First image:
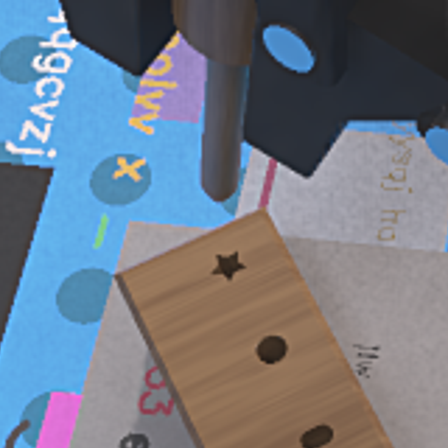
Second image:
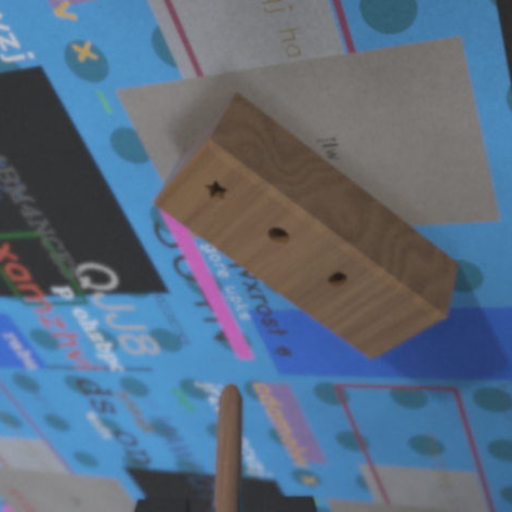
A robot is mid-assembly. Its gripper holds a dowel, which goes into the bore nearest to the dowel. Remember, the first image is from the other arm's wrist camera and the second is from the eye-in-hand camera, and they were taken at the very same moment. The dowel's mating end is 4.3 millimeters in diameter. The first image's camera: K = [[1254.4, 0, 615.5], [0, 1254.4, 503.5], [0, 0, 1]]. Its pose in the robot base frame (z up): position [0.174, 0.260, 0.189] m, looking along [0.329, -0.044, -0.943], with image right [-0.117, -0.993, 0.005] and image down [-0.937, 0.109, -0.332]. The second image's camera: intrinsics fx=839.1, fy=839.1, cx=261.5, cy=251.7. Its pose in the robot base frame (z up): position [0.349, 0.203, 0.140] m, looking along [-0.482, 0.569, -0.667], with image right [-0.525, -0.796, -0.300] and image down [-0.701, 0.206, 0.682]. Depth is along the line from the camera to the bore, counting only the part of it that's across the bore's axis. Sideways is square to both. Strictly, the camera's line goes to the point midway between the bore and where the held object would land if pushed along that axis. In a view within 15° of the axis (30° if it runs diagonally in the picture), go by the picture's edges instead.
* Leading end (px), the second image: [231, 388]

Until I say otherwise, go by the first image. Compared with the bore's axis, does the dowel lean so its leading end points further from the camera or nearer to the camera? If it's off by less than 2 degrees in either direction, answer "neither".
Further

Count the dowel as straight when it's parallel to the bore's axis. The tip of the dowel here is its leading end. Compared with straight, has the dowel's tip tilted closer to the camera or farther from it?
Farther from the camera.
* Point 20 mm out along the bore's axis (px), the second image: [249, 304]

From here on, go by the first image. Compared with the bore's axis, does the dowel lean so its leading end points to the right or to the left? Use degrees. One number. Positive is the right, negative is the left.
-15

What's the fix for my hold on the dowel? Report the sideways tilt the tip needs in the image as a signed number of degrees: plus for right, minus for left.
15°
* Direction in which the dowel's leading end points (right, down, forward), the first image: [-0.33, 0.28, 0.90]

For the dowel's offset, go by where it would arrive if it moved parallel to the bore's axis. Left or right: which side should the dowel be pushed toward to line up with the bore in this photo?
left

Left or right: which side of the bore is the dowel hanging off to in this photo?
right
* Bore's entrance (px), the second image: [278, 236]
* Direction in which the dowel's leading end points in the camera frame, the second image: [-0.01, -0.63, 0.77]
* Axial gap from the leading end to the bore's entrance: 41 mm
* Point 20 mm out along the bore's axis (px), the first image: [233, 283]
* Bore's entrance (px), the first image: [271, 349]
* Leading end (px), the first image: [218, 193]
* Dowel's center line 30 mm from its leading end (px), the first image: [230, 39]
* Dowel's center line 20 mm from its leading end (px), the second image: [228, 484]
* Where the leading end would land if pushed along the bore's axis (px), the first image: [298, 348]
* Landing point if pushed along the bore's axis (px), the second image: [294, 232]

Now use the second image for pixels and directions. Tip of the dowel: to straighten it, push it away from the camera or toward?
Toward

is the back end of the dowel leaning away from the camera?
no

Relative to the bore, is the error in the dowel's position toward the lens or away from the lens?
Toward the lens

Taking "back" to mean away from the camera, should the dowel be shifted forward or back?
back
